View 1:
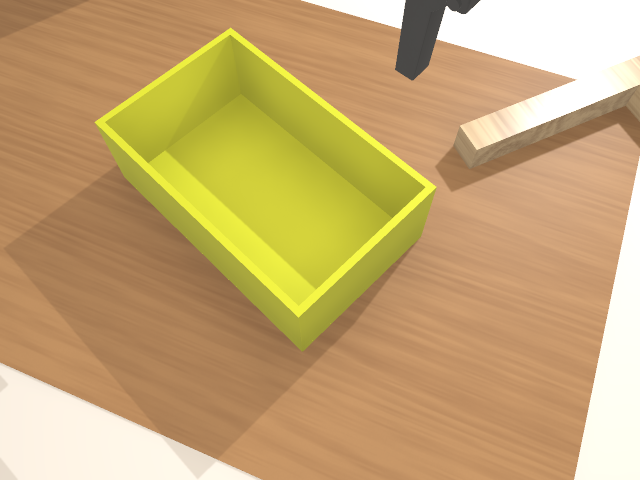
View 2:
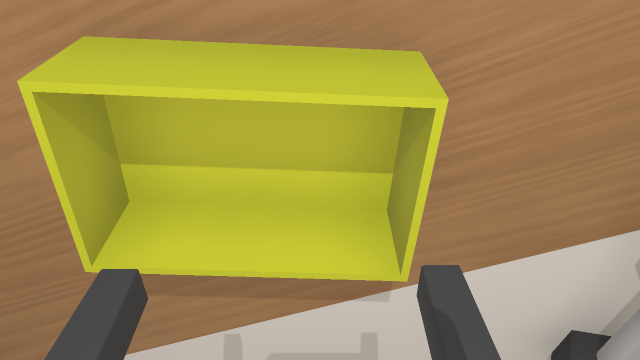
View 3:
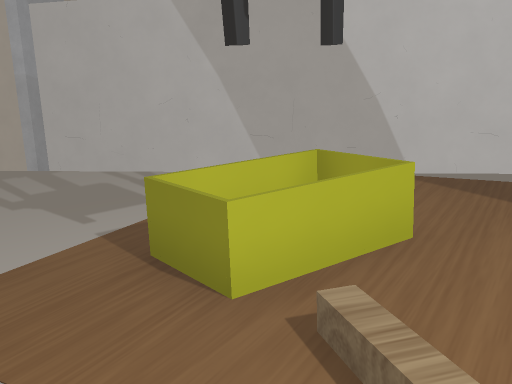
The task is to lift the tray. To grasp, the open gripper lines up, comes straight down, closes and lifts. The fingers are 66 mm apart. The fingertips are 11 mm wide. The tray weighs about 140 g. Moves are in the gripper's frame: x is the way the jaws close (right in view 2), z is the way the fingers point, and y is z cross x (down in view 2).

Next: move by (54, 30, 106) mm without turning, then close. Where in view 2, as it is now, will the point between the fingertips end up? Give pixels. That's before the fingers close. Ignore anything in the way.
(413, 158)

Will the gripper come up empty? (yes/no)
no

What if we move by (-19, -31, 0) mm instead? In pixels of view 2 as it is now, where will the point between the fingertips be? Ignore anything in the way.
(174, 177)

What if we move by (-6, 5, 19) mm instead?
(265, 245)

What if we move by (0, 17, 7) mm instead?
(286, 306)

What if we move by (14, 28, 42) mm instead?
(332, 247)

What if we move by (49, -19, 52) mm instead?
(445, 112)
